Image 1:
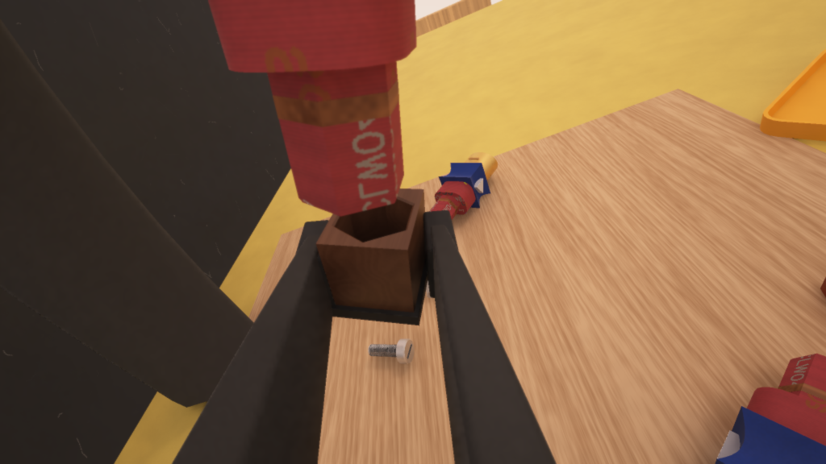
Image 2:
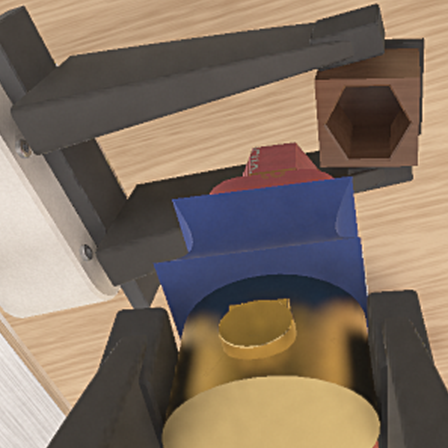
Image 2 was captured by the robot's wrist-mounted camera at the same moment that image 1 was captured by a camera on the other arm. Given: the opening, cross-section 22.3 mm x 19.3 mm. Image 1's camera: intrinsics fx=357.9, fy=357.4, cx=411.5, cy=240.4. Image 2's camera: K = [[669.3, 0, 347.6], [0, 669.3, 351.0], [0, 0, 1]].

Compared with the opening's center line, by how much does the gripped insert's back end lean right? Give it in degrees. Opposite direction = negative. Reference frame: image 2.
7
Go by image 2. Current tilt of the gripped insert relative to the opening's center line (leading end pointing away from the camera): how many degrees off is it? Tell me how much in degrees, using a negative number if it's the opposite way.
2
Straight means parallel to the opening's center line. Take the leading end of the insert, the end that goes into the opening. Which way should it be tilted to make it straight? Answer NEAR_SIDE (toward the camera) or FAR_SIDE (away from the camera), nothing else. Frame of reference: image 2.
NEAR_SIDE
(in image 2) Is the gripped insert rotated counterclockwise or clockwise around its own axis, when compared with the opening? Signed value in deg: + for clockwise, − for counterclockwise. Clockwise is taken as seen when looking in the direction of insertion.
-4
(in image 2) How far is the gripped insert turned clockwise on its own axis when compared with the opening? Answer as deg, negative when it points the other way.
-4
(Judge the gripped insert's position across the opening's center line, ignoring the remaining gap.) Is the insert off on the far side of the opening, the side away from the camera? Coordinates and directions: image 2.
Yes
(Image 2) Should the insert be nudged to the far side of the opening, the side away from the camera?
No
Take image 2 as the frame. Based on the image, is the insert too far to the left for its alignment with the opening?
Yes
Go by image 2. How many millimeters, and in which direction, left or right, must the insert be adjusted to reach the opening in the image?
18.7 mm, right
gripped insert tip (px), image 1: (354, 190)
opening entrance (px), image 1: (374, 214)
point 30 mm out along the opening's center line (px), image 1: (355, 103)
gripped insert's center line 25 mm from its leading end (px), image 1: (331, 40)
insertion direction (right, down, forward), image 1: [0.07, 0.75, 0.65]
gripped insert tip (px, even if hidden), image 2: (280, 177)
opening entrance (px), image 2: (367, 124)
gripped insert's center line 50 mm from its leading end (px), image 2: (276, 296)
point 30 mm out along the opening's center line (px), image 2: (362, 176)
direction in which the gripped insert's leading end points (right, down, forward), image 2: [-0.06, -0.64, 0.76]
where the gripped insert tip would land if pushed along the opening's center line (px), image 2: (291, 142)
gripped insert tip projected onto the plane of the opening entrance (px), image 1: (370, 269)
